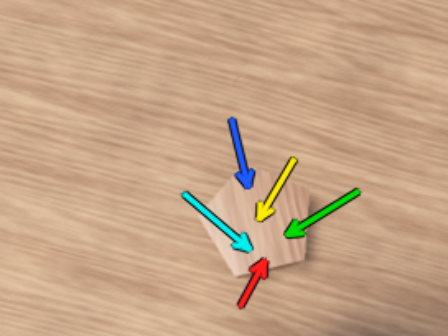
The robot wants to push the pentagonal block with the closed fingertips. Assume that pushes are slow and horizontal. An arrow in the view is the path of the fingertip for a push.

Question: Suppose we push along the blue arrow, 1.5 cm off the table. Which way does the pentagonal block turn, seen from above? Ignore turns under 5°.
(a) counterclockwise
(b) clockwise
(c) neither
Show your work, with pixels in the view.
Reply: The push goes from (231, 120) to (248, 185).
In the view, it goes mostly down.
The center of mass is at (258, 225).
The push's line passes through the center of mass.
Pushing down, through the center of mass, slides it with almost no turn.
Answer: c
